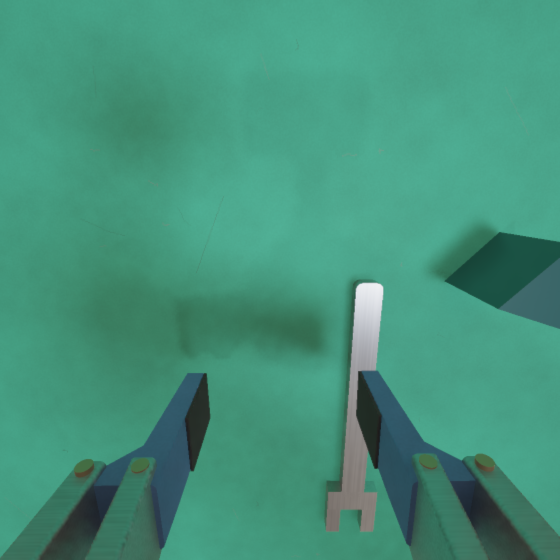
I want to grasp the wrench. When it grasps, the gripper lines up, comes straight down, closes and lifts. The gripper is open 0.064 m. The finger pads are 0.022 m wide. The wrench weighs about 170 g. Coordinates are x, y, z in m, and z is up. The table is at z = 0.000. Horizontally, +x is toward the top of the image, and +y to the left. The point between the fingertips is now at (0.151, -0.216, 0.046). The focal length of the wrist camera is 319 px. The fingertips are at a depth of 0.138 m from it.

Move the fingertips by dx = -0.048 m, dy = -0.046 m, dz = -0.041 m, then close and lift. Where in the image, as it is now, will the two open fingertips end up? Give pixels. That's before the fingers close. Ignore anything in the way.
(305, 425) and (413, 423)

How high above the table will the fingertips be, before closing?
0.005 m

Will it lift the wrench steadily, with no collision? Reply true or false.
true
